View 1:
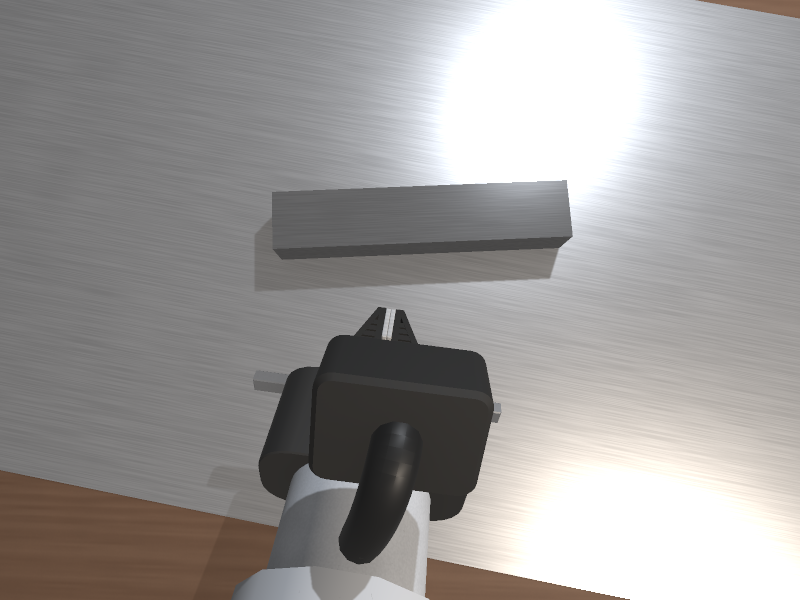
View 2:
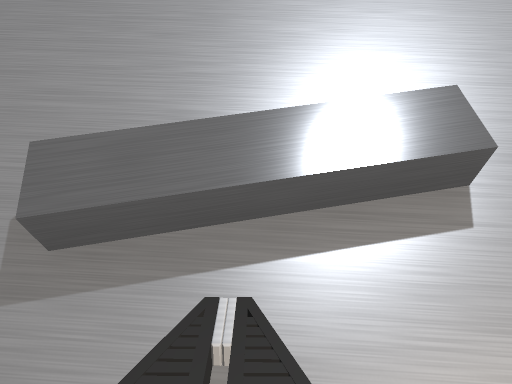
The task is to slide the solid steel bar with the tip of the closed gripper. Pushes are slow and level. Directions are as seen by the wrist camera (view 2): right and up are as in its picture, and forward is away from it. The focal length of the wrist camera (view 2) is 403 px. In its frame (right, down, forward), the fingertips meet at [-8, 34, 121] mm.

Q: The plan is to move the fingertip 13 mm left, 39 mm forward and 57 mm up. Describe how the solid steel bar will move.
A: It slides, and turns clockwise by about 25° (seen from above).
